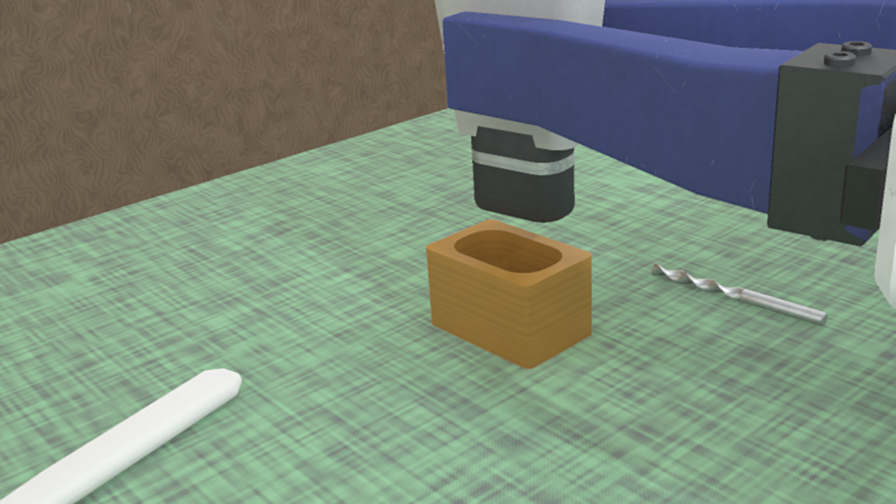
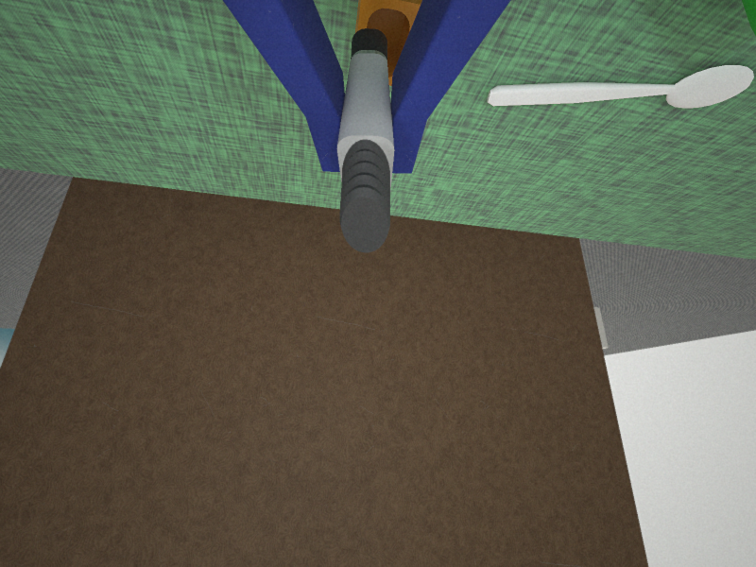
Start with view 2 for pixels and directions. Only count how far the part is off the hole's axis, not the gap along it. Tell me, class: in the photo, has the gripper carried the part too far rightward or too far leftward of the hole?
It has carried it too far leftward.

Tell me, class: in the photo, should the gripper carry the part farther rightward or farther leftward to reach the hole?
It should carry it farther rightward.

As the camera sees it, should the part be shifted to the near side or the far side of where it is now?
the far side

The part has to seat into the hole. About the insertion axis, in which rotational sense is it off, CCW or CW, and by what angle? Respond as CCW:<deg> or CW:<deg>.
CCW:8.8

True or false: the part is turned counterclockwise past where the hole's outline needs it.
True
